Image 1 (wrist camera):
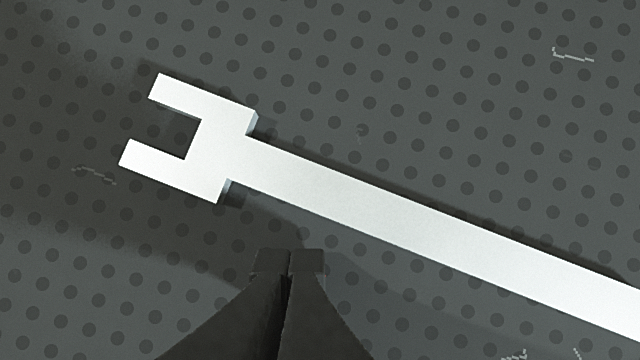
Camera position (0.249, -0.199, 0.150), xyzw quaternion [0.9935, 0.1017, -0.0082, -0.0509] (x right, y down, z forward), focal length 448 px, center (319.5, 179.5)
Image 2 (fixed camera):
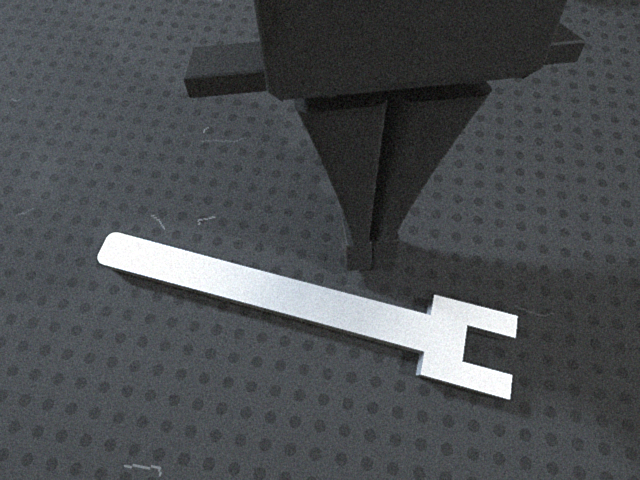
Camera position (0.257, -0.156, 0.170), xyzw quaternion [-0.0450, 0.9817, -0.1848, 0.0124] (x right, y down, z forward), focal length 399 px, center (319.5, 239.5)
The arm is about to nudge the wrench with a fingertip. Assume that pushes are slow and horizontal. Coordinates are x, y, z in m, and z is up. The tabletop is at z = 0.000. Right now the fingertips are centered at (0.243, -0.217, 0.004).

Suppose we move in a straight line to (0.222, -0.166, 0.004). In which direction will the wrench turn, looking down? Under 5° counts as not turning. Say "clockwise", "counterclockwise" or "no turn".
clockwise

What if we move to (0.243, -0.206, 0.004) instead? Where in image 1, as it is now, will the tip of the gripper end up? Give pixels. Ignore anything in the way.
(298, 242)

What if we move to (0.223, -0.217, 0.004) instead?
(229, 263)
